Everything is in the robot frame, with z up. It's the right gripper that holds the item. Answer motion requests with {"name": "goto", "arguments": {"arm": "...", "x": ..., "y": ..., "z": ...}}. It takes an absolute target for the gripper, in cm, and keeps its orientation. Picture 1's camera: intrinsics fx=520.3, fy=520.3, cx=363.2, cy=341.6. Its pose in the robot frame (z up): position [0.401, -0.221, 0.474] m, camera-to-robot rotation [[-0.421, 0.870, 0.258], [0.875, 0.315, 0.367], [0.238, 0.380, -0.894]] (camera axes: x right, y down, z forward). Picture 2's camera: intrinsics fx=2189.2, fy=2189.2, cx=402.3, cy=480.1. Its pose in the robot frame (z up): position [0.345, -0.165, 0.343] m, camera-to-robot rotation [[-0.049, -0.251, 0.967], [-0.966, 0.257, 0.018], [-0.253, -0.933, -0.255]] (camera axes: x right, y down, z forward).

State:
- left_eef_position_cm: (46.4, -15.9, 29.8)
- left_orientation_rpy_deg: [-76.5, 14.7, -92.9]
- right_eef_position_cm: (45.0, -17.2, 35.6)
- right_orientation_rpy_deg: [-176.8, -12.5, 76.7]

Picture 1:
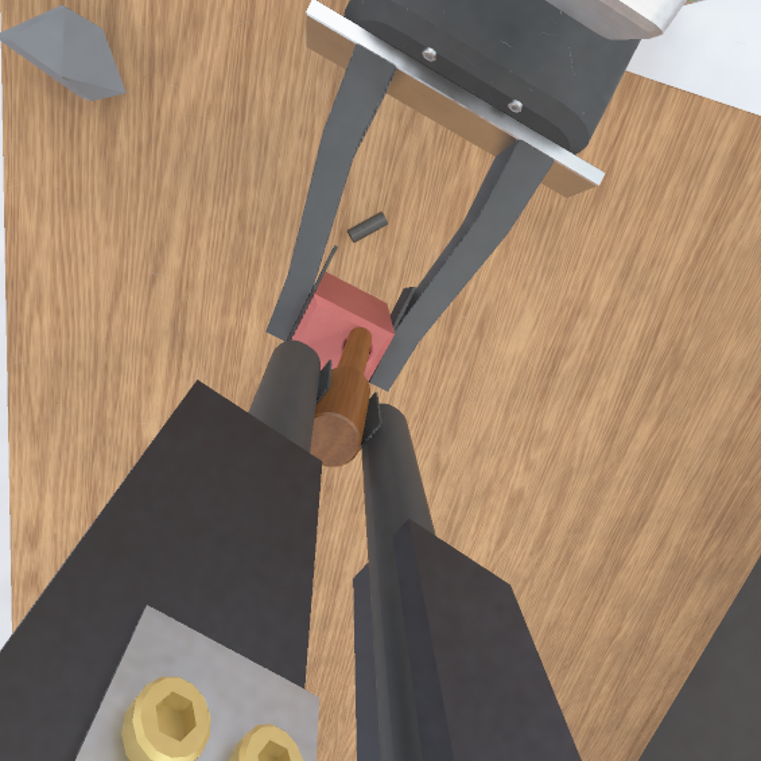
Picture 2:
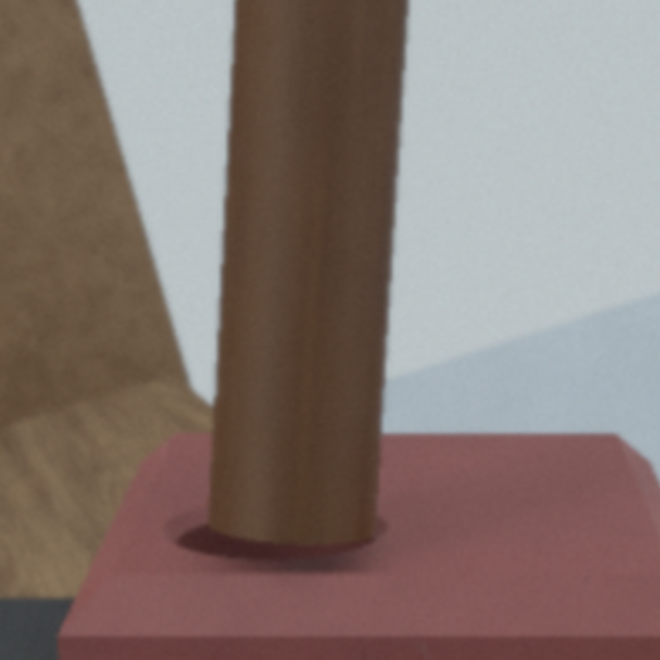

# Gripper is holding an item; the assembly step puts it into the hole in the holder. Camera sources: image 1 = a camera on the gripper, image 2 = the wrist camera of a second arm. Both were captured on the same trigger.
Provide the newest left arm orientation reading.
[-76.5, 14.7, -92.9]

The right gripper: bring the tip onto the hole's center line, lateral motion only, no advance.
{"name": "goto", "arguments": {"arm": "right", "x": 45.4, "y": -17.1, "z": 35.6}}
